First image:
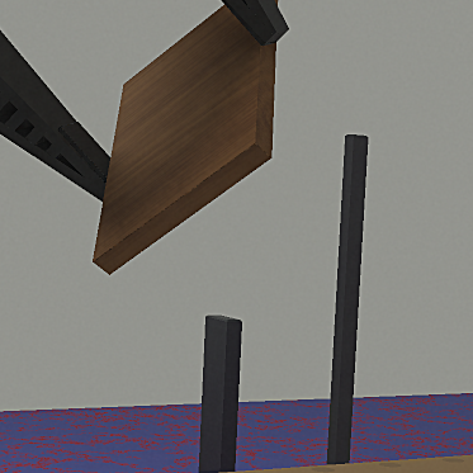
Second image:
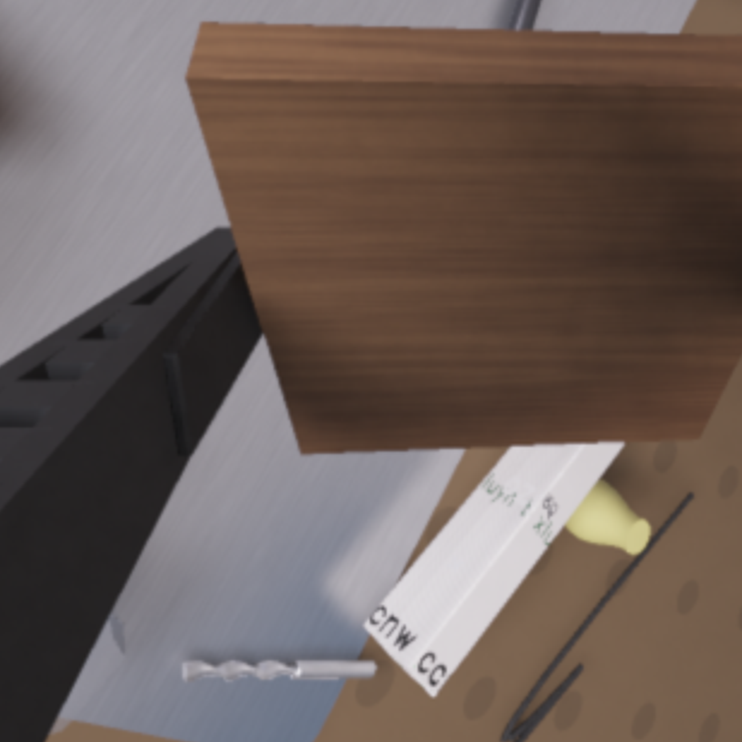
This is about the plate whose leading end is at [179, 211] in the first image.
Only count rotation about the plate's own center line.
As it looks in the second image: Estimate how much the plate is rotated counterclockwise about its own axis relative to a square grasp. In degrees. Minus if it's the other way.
5
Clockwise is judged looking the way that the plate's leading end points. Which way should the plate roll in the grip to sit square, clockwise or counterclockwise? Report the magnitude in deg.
Clockwise, 5°
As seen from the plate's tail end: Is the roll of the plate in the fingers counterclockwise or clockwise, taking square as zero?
Counterclockwise
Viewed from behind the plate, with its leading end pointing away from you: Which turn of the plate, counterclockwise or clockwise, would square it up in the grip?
Clockwise
